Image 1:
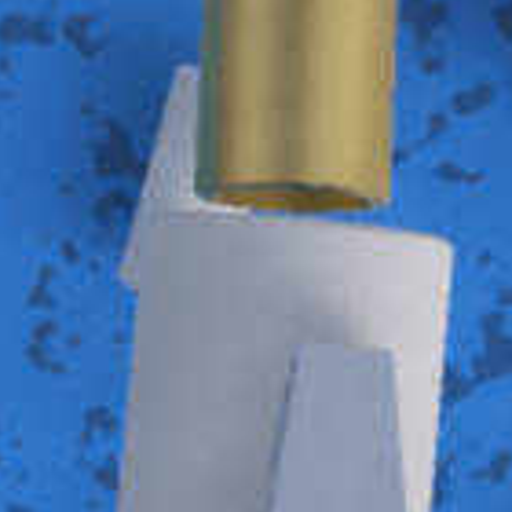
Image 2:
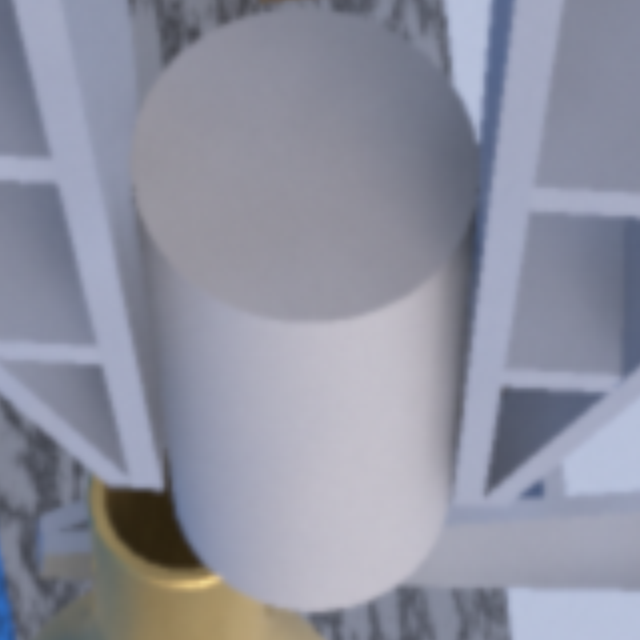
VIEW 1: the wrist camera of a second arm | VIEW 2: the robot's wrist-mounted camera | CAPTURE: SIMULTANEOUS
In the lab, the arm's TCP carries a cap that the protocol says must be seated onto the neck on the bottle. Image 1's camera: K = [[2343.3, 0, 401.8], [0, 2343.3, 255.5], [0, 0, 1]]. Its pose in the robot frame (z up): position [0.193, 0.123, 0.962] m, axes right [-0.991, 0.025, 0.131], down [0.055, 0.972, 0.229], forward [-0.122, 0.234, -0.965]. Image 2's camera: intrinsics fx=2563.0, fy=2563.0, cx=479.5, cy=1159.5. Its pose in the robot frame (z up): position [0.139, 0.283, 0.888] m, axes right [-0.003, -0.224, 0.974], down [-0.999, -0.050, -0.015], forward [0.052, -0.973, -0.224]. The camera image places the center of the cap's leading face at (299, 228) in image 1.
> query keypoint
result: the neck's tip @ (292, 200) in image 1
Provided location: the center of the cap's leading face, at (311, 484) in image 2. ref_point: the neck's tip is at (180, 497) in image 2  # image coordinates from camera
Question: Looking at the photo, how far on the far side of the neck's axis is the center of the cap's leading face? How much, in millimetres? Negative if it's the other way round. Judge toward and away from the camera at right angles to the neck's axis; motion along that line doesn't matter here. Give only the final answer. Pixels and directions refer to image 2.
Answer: 0.4

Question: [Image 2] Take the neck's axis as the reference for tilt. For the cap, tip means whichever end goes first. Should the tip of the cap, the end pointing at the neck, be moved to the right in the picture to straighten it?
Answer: No

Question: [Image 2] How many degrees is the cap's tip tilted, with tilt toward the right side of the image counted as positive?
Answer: 3°

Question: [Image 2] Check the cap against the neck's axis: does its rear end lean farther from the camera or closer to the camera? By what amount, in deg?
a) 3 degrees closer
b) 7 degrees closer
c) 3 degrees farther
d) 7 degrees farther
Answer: c

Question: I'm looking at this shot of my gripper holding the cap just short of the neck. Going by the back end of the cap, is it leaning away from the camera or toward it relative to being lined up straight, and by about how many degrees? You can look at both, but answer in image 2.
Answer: Away from the camera, 3°
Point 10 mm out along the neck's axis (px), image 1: (285, 389)
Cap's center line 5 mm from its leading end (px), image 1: (290, 328)
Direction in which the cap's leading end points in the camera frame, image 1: [0.09, -0.99, 0.06]
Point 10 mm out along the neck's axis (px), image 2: (179, 420)
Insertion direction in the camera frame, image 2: [-0.11, 0.15, 0.98]
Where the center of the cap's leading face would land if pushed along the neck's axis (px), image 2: (309, 501)
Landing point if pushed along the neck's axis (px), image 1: (301, 181)
